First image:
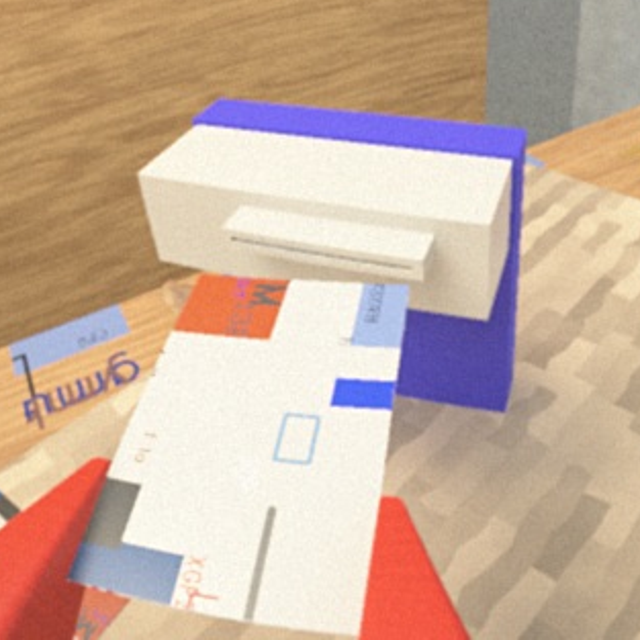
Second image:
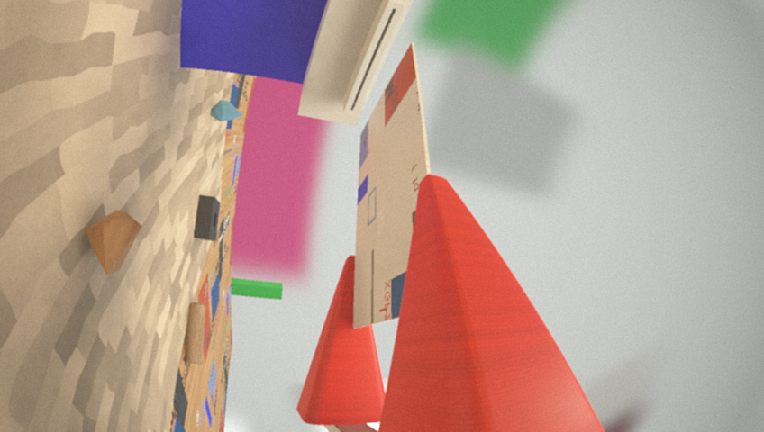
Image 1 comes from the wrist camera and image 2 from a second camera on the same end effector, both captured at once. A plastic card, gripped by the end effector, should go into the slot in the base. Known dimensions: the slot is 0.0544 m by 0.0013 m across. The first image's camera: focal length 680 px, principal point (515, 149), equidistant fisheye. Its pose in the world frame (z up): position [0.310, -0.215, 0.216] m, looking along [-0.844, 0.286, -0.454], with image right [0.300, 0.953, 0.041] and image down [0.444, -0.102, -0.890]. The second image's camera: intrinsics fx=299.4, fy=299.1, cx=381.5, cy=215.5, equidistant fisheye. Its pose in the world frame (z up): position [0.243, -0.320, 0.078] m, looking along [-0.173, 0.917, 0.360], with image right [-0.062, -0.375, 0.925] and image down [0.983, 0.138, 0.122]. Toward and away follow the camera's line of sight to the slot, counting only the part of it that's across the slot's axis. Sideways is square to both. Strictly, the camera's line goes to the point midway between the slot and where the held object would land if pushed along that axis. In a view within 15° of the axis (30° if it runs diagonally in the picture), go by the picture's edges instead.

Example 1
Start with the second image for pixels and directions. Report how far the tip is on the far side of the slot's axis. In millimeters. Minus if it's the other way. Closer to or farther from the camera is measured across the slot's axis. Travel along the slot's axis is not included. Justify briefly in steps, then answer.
The second image: tip at (383, 94), slot at (370, 63)
The first image: tip at (300, 281), slot at (317, 254)
Let g be the gap along the axis, d the offset away from the second image's camera, and s the offset to the right in the second image
s ≈ 2.5 mm
In the second image it looks 13.5 mm out along the axis: 0.45 g + 0.89 d - 0.02 s = 13.5
In the first image it looks 7.9 mm out along the axis: 0.69 g - 0.65 d - 0.31 s = 7.9
Solving: g = 18.2 mm, d = 6.0 mm
Answer: 6.0

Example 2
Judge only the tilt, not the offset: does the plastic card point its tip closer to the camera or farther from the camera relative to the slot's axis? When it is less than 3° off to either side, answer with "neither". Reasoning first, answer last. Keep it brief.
Tip at (383, 94)
50 mm back along its center line: (383, 202)
If it were straight, that would be at (403, 187)
The difference has a component of 13.4 px farther from the camera
At about 2.06 px/mm, that's 13.4 / 2.06 = 6.5 mm
Its back end leans asin(6.5 / 50) = 7° that way, so its tip points closer to the camera
Answer: Closer

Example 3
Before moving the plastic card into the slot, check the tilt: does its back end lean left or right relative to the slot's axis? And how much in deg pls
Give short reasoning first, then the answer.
Tip at (383, 94)
50 mm back along its center line: (383, 202)
If it were straight, that would be at (403, 187)
The difference has a component of 22.3 px left
At about 3.36 px/mm, that's 22.3 / 3.36 = 6.6 mm
Its back end leans asin(6.6 / 50) = 8° that way, so its tip points right
Answer: Left, 8°

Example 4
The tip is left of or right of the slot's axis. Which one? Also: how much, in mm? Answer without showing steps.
Right, 2.5 mm
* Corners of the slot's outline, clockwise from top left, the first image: (234, 237), (408, 266), (409, 270), (235, 241)
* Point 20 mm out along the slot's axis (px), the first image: (287, 299)
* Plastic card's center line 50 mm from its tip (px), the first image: (248, 447)
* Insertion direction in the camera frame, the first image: [0.15, -0.44, 0.88]
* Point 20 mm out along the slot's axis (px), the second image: (375, 85)
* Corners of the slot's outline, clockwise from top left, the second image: (392, 10), (395, 11), (353, 108), (351, 108)
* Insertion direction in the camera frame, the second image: [-0.11, -0.82, 0.56]
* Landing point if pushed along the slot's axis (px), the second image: (378, 73)
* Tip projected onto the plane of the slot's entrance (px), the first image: (328, 240)

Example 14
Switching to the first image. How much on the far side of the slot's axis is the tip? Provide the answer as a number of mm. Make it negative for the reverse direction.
-6.5

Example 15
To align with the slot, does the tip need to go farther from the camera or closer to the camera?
Farther
